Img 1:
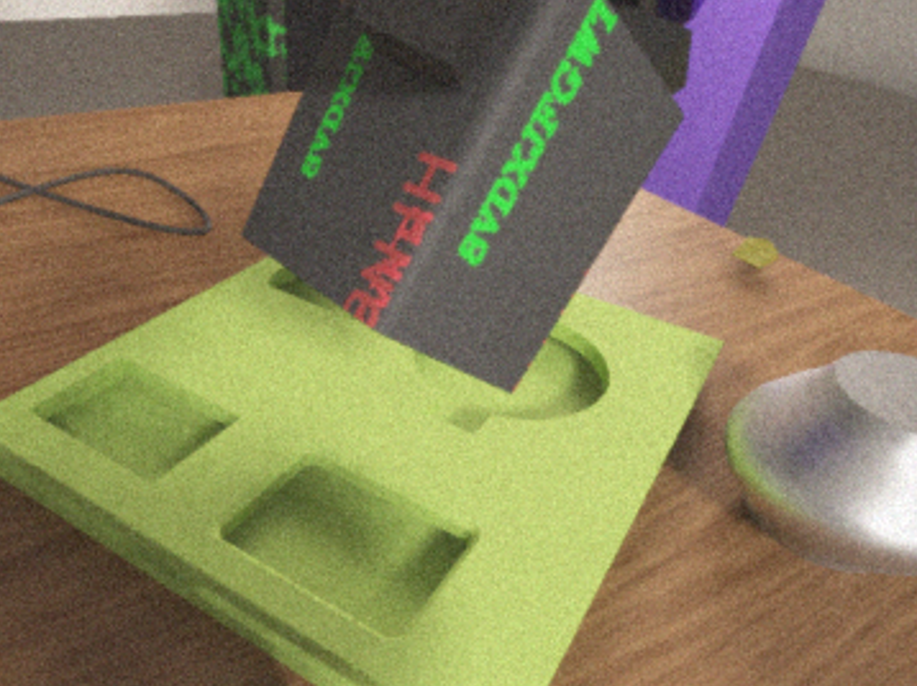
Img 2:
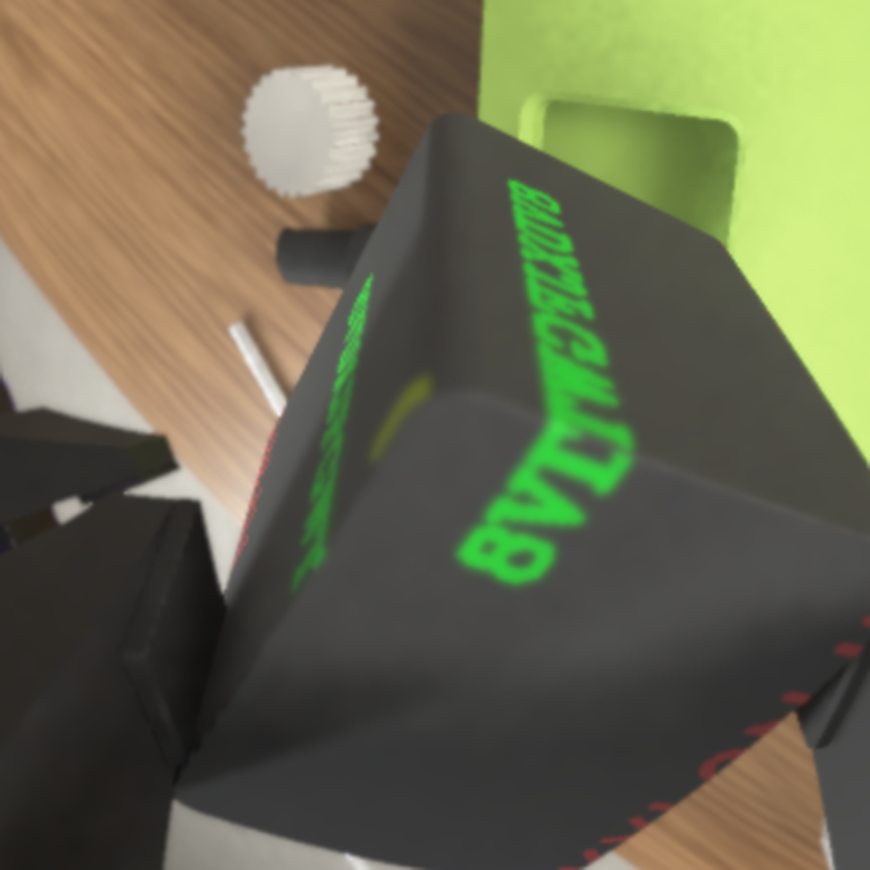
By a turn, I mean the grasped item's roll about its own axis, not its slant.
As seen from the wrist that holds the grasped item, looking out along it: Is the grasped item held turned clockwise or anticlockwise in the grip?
Clockwise
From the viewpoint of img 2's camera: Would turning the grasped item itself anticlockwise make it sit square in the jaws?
Yes
